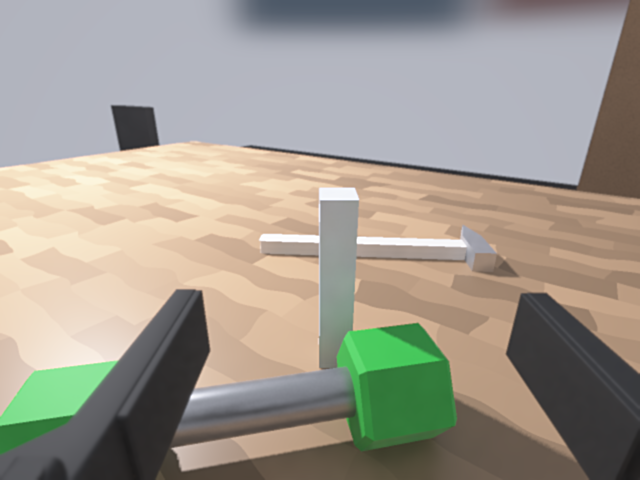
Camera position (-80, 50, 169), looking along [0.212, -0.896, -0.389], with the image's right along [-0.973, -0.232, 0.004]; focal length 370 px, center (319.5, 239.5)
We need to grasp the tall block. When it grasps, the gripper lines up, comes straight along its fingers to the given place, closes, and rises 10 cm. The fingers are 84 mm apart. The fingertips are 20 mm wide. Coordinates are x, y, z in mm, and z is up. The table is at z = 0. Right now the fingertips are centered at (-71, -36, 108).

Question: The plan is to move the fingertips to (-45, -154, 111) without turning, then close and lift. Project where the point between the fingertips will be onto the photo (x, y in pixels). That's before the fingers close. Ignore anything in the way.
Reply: (342, 193)

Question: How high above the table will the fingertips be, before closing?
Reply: 111 mm

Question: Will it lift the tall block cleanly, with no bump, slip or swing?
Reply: Yes.

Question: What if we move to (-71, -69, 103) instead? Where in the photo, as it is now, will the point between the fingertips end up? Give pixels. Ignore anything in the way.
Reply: (370, 283)

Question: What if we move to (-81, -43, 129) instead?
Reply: (403, 246)

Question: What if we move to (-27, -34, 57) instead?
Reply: (227, 428)

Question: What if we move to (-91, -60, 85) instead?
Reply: (423, 345)

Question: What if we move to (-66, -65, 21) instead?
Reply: (347, 446)

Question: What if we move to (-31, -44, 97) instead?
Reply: (241, 320)

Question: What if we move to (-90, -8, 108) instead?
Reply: (437, 418)
